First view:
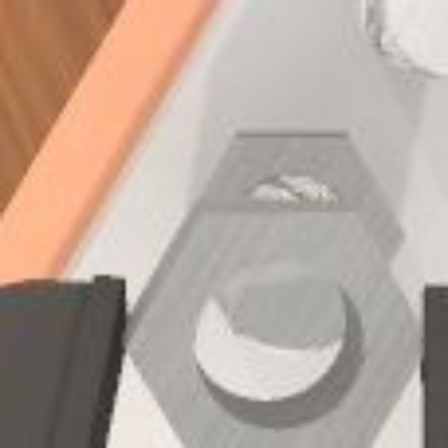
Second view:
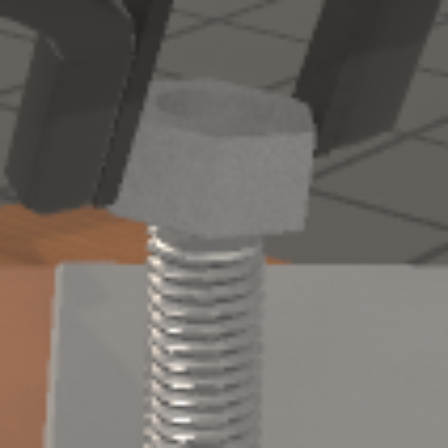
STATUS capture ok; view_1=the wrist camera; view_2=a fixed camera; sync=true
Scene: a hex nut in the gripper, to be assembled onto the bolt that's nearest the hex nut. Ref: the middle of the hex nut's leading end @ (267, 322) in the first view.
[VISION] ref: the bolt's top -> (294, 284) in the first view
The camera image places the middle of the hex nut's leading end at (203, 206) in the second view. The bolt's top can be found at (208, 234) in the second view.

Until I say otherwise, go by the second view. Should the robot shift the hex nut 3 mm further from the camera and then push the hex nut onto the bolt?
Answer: No. Swing the hex nut's tail end 5 deg to the left and 3 deg nearer to the camera, pivoting on its leading end. Then make that move, and slide it straight on.

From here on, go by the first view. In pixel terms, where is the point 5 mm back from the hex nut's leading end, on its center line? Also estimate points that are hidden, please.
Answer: (274, 335)

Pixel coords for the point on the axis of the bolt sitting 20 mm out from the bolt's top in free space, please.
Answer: (296, 335)

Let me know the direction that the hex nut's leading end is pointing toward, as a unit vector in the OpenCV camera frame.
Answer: [-0.16, -0.08, 0.98]

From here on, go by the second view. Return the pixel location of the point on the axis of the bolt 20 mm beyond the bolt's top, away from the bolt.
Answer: (213, 3)

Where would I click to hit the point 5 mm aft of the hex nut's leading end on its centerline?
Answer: (210, 148)

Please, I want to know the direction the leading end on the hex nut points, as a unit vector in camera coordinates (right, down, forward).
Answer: [-0.12, 0.96, 0.26]

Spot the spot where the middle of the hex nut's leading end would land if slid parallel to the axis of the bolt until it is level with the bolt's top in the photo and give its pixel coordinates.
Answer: (203, 245)

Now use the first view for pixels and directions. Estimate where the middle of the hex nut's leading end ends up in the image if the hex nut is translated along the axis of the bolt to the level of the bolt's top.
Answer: (267, 313)

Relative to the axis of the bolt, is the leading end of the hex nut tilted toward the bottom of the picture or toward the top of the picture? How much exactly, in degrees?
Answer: 0 deg

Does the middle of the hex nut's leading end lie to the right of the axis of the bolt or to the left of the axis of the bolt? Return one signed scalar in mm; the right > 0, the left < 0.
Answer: -2
